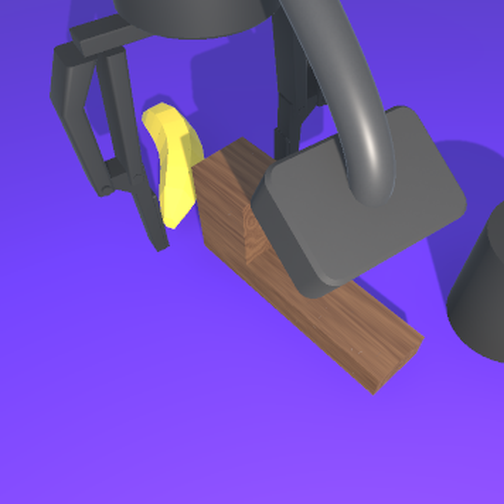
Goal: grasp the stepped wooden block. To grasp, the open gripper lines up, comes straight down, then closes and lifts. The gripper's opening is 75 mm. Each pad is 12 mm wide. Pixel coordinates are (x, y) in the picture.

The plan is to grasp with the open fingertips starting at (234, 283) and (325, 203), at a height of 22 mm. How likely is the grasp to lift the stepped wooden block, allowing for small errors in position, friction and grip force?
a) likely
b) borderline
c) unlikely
b
